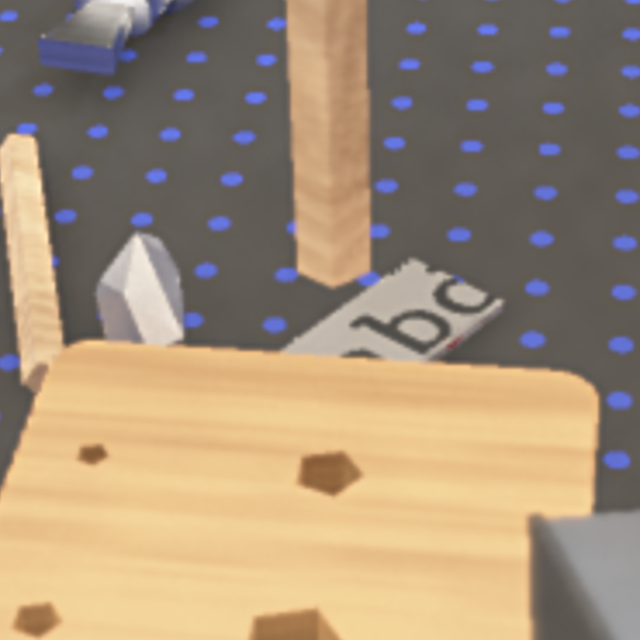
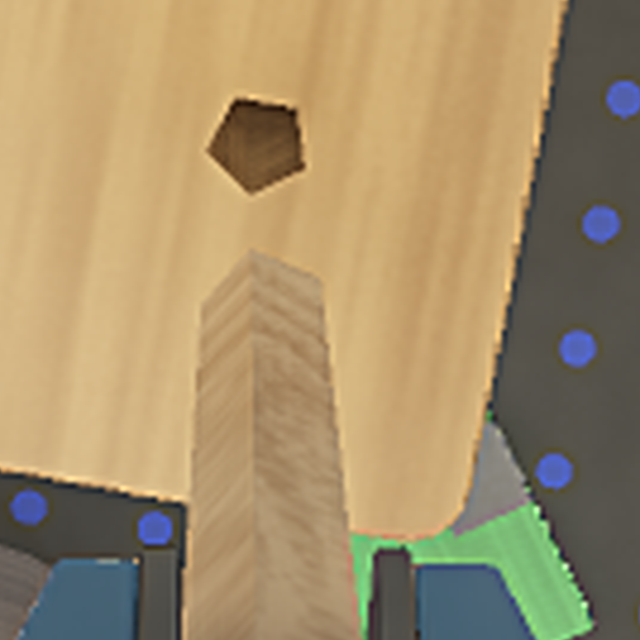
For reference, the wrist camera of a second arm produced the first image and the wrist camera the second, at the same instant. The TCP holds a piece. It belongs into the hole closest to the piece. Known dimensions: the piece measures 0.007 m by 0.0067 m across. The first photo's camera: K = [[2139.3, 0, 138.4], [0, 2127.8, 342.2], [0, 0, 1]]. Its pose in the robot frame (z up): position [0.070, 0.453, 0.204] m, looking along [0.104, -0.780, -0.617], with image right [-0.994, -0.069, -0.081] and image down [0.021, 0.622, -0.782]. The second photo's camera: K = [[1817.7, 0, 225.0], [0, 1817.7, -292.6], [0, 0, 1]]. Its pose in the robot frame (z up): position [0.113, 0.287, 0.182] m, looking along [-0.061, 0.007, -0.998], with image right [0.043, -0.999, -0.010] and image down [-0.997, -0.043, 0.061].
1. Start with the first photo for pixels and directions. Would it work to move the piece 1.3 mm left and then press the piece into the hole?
No. Turn the piece 13 degrees counterclockwise, as seen from its back end. Then make that move, and push it straight in.
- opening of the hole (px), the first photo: [328, 472]
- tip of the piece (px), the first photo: [334, 265]
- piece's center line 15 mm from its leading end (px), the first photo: [330, 136]
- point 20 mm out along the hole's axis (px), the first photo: [322, 323]
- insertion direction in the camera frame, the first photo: [0.08, 0.78, 0.62]
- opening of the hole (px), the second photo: [258, 144]
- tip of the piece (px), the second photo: [265, 310]
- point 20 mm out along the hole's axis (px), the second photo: [261, 242]
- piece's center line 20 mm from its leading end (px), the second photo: [270, 480]
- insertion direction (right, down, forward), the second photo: [0.01, -0.06, 1.00]
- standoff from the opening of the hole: 27.1 mm
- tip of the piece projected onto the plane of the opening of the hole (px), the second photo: [260, 162]
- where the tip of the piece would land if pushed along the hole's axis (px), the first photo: [341, 471]
